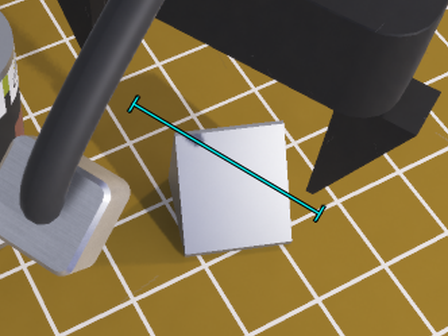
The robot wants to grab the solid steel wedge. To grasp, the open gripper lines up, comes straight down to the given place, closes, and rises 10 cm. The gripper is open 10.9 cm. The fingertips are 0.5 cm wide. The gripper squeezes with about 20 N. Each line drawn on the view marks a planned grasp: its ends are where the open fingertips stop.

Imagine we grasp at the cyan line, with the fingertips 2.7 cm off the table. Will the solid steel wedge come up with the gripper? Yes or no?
No
